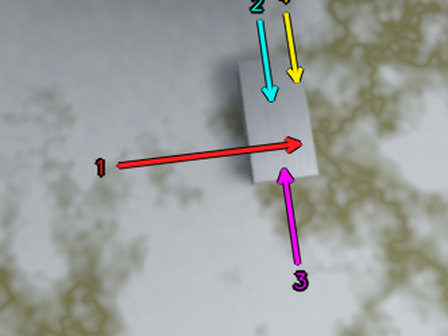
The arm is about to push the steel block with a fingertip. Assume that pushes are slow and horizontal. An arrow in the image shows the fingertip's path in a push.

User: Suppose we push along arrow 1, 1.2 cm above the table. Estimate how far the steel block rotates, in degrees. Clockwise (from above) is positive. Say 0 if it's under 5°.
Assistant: -38

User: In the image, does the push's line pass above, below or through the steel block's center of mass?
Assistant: Below it

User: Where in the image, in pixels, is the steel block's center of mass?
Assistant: (274, 121)

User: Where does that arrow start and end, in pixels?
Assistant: From (119, 165) to (298, 143)
